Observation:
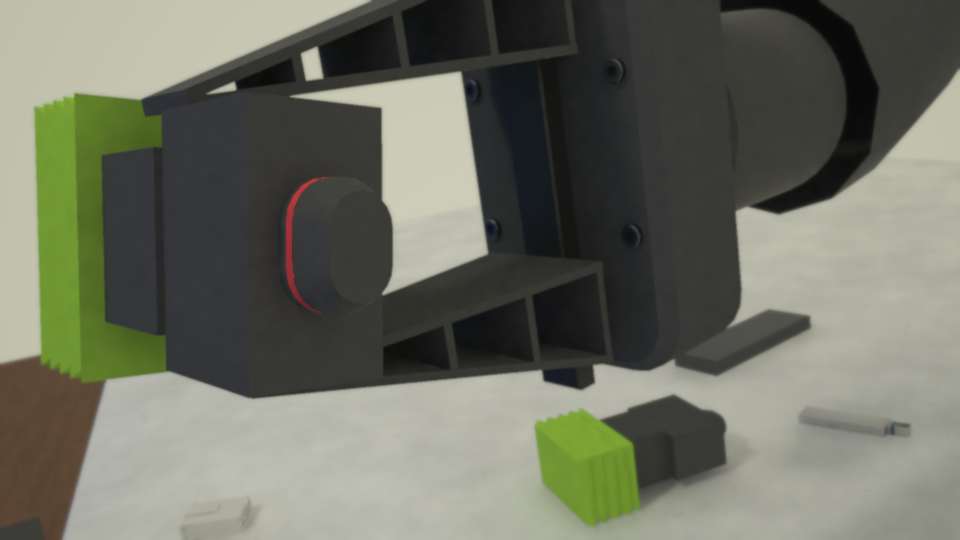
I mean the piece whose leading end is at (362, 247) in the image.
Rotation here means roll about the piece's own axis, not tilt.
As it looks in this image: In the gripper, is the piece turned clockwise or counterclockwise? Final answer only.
clockwise
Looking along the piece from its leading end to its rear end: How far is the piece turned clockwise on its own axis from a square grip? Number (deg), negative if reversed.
13
